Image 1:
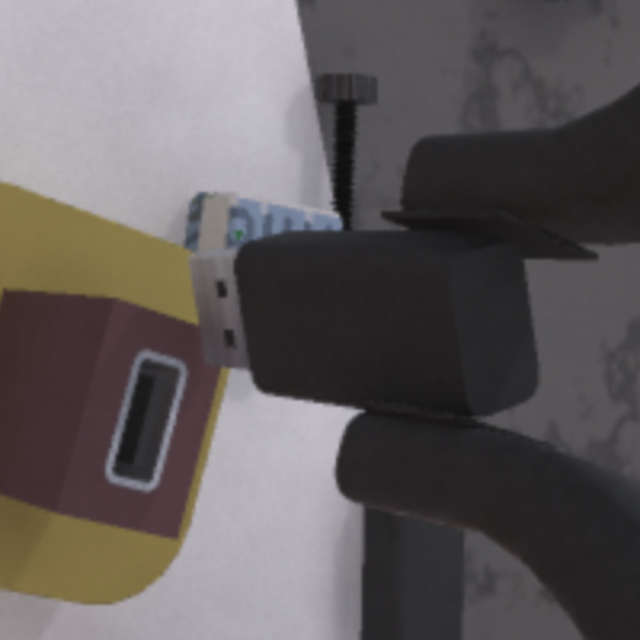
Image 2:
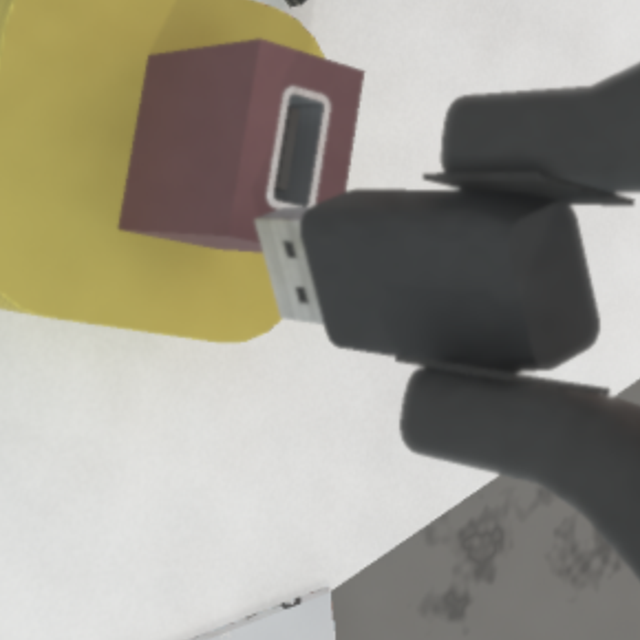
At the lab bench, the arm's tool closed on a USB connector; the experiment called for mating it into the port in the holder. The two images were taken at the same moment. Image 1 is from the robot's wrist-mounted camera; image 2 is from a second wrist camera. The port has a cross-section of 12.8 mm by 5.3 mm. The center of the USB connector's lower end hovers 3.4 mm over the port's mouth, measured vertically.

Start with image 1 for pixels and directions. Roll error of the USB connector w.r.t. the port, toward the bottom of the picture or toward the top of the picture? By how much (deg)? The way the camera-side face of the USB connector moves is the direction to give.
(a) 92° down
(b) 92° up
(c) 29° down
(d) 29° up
c
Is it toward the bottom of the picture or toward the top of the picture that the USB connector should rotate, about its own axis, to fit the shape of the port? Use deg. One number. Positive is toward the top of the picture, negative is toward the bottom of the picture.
+29
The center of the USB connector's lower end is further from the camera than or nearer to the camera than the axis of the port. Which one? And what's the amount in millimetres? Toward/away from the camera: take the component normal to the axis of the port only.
Further, 3.9 mm
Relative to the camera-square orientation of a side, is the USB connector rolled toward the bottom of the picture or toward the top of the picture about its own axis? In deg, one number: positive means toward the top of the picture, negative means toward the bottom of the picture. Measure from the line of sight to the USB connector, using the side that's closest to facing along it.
-17
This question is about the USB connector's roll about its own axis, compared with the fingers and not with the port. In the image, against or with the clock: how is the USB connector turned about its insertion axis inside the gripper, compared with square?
against the clock
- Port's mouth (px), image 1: (146, 420)
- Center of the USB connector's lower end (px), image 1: (212, 306)
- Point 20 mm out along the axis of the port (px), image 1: (256, 443)
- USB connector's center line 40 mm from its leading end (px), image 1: (475, 327)
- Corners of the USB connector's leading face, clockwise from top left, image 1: (186, 256), (220, 247), (238, 355), (204, 365)
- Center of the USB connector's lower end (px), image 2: (282, 262)
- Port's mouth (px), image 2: (298, 150)
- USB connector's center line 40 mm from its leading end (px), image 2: (535, 283)
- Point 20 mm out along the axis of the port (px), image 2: (408, 147)
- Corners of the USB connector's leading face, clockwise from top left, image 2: (252, 218), (284, 206), (310, 305), (280, 319)
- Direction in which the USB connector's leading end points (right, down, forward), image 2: [-0.60, 0.00, 0.80]
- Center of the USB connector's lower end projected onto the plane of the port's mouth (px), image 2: (265, 261)
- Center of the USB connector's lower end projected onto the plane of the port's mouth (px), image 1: (194, 304)
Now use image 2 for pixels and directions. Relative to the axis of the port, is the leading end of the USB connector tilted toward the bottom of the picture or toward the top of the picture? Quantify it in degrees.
0°
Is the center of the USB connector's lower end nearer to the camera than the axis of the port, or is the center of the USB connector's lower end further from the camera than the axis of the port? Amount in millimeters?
Nearer, 4.3 mm
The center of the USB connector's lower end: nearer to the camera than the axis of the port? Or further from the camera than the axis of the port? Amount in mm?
Nearer, 4.3 mm
